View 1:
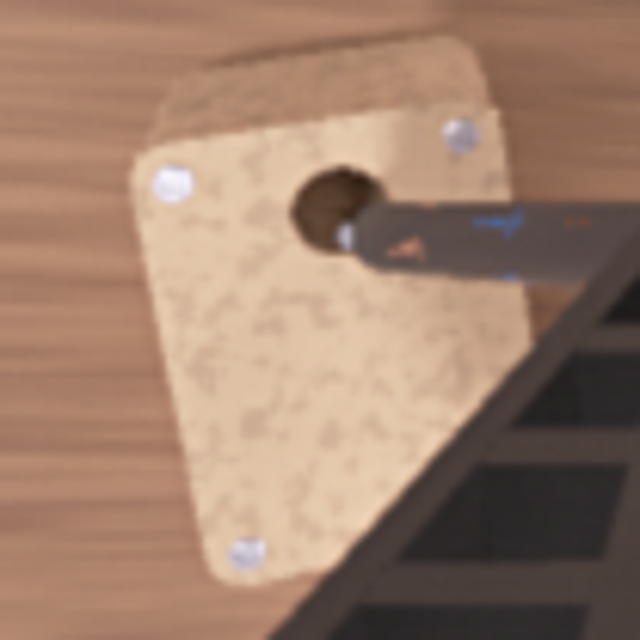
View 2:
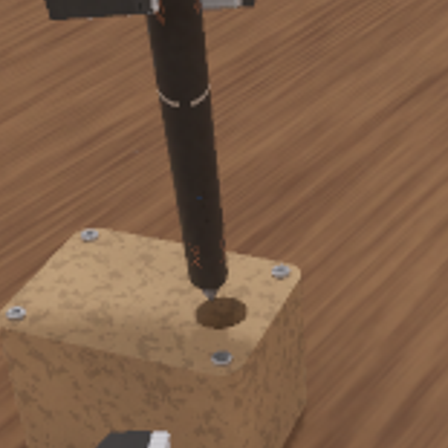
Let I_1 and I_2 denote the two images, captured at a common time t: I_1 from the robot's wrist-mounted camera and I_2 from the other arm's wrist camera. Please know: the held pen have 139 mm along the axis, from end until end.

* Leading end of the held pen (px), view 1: (339, 235)
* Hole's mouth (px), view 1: (341, 211)
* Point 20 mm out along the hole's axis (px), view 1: (340, 258)
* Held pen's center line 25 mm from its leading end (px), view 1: (416, 238)
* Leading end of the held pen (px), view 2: (211, 300)
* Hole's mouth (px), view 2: (221, 312)
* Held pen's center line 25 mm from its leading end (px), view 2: (205, 254)
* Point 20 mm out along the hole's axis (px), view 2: (214, 247)
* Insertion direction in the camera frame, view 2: [0.03, 0.79, 0.61]
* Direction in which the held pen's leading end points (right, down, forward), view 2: [-0.02, 0.41, 0.91]
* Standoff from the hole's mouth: 3 mm
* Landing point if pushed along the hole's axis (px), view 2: (212, 309)
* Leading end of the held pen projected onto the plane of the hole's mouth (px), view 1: (339, 229)
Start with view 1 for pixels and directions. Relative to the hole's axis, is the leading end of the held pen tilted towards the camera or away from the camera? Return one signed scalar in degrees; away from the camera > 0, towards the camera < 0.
17
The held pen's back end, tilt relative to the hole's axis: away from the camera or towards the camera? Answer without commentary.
Towards
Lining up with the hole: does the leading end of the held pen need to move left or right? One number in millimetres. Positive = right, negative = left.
0
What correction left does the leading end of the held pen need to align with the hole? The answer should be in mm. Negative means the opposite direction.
0
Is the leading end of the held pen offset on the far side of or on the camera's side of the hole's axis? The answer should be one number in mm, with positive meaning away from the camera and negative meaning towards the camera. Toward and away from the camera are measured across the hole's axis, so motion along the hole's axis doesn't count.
3
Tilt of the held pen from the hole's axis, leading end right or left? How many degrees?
22° left
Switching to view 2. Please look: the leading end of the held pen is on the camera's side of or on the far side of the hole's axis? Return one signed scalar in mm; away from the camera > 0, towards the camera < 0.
2
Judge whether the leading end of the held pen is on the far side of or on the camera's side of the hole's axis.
Far side
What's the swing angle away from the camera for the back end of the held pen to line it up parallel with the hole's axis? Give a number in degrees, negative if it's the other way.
28
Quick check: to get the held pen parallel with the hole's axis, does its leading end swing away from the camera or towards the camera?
Towards
